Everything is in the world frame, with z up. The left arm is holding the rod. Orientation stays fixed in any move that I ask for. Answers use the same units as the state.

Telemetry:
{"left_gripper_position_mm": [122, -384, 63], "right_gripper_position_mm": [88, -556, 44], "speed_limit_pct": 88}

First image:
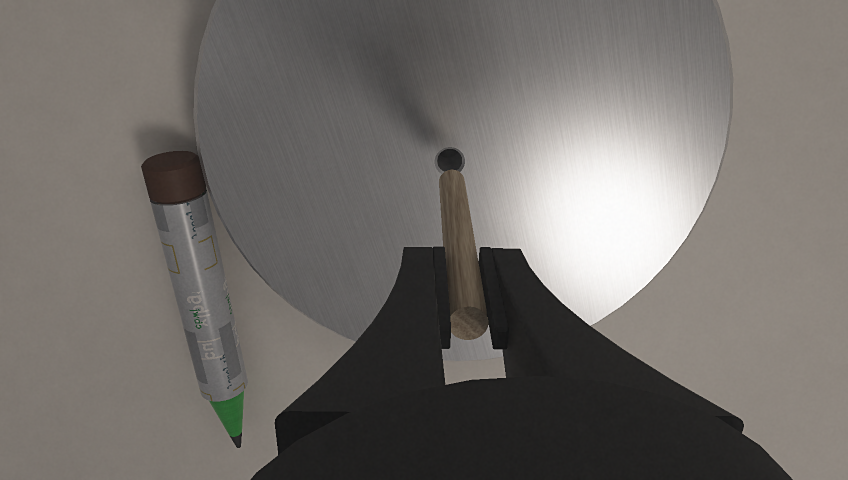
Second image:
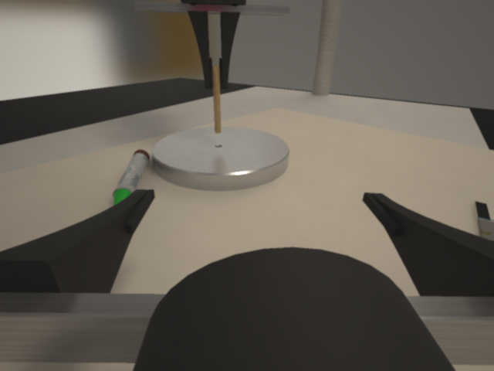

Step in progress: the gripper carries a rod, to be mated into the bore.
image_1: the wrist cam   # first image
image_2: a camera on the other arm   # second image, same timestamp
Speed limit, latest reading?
88%
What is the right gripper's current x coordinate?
88
